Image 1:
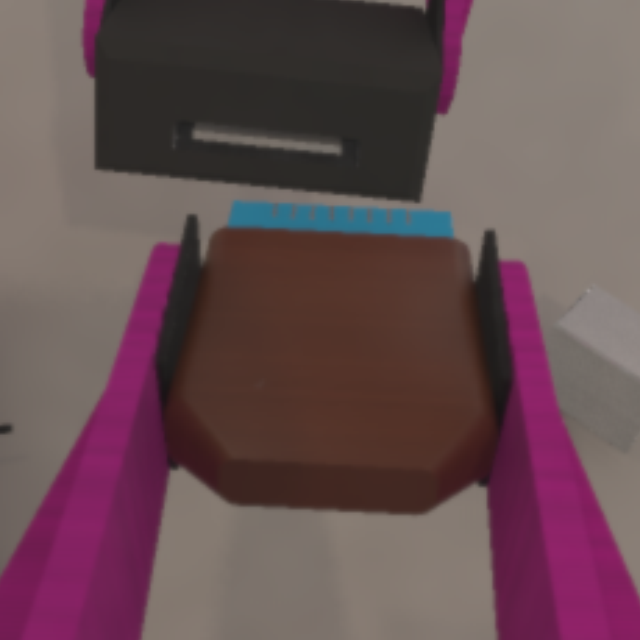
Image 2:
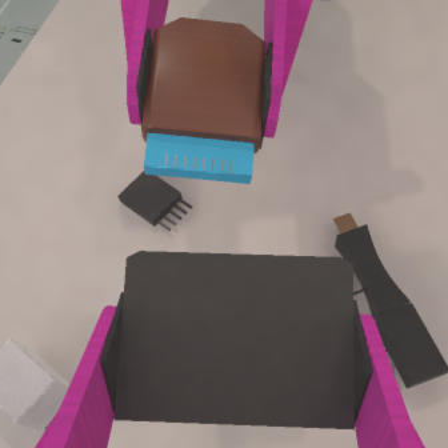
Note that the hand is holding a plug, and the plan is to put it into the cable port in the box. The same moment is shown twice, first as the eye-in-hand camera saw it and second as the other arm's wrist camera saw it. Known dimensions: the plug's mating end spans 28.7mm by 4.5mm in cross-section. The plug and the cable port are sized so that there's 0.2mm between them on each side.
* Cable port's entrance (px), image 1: [267, 144]
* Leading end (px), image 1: [341, 219]
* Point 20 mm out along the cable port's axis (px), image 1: [259, 202]
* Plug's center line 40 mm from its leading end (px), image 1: [330, 431]
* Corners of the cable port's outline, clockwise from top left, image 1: [173, 120], [362, 140], [358, 168], [172, 149]
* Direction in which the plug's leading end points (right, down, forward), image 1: [0.04, -0.53, 0.85]
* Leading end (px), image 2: [198, 175]
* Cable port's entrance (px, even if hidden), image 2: [236, 266]
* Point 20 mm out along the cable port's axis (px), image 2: [238, 193]
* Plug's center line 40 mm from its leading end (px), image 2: [209, 50]
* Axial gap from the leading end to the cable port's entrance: 24.5 mm
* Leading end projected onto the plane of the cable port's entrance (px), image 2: [193, 264]
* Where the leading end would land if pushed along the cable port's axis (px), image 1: [339, 146]

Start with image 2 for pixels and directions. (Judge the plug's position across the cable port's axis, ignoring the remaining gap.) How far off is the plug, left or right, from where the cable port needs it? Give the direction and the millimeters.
11.1 mm left

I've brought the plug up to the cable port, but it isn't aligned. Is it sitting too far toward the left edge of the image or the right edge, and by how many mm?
The left edge, 11.1 mm

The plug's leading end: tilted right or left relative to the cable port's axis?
Left

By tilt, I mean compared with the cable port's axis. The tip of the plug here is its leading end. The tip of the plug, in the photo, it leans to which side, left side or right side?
left

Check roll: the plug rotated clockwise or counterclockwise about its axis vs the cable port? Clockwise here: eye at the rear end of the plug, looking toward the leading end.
Counterclockwise

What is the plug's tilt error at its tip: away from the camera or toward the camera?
The tip is off by 4° toward the camera.

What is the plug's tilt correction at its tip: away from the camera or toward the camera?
The tip needs 4° away from the camera.

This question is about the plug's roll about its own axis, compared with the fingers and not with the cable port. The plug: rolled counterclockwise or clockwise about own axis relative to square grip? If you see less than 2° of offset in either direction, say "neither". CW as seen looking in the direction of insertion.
neither

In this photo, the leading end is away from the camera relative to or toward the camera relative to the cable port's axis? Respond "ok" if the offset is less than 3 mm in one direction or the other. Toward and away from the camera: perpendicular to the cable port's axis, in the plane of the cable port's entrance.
ok

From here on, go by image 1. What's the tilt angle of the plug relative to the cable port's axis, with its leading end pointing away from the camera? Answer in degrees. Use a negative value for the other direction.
-4
